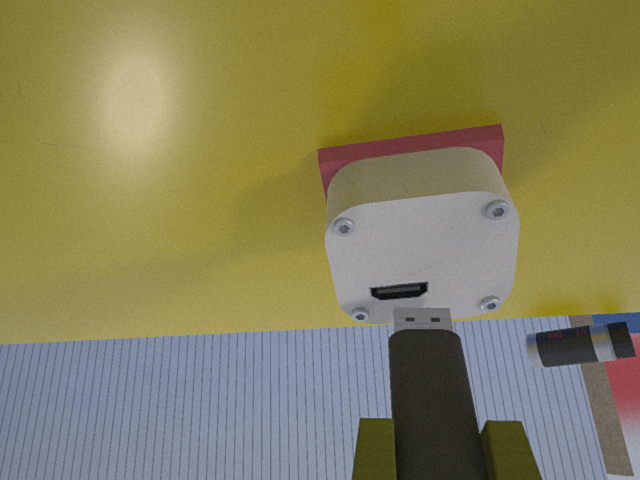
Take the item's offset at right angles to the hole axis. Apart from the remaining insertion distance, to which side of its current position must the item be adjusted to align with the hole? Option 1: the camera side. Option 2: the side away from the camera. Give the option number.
1
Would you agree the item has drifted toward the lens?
No
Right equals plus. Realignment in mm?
-4.8 mm
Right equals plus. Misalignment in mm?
4.8 mm
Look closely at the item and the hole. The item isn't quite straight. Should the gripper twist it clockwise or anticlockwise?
anticlockwise
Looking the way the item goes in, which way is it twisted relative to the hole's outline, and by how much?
Clockwise, 6°
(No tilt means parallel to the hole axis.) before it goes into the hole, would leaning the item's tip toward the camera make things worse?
no
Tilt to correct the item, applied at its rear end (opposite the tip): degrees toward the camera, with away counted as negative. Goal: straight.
-2°
